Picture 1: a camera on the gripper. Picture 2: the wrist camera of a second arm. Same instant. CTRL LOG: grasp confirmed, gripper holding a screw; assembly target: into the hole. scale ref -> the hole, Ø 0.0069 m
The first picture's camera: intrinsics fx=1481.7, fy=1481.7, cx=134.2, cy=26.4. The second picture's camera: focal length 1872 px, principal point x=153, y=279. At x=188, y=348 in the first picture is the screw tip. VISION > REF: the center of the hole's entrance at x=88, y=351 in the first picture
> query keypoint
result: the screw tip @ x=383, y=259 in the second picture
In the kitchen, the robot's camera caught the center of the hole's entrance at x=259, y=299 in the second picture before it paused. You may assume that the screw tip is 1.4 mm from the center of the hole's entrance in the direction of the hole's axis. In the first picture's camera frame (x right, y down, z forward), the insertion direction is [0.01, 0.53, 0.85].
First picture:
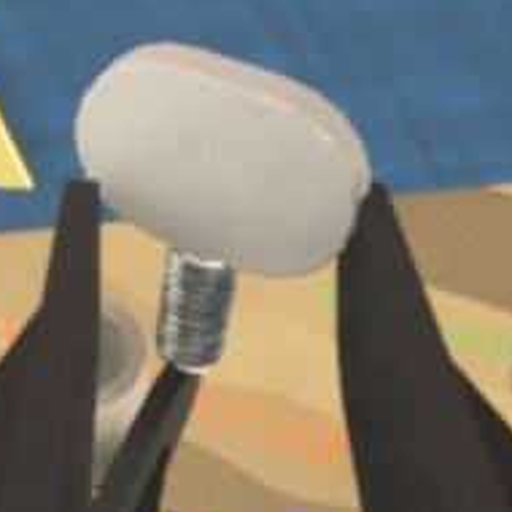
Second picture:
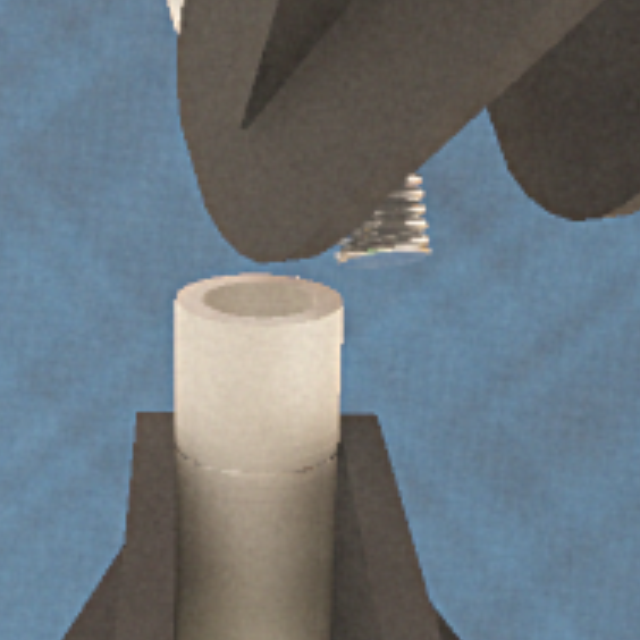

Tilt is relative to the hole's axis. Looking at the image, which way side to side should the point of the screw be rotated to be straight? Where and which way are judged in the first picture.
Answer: Right

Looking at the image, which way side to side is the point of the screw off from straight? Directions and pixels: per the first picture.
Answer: Left

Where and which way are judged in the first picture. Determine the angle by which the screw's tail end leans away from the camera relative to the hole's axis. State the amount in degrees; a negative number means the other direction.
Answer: 28

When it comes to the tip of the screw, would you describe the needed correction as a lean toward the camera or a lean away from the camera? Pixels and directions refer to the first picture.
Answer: Away

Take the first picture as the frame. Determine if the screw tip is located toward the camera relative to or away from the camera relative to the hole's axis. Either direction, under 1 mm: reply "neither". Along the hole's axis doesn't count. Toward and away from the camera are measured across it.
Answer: neither

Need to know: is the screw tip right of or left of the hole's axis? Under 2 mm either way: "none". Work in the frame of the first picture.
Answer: right

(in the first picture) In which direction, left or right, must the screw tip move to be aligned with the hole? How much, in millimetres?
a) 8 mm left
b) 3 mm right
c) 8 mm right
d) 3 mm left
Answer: a

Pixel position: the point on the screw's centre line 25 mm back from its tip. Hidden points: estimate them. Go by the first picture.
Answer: x=228, y=101

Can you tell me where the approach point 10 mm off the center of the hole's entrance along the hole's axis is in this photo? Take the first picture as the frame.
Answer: x=83, y=308

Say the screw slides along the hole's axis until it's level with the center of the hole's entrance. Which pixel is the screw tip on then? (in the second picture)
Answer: x=382, y=282

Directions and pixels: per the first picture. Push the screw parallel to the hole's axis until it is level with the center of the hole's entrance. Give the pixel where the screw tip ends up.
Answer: x=187, y=354
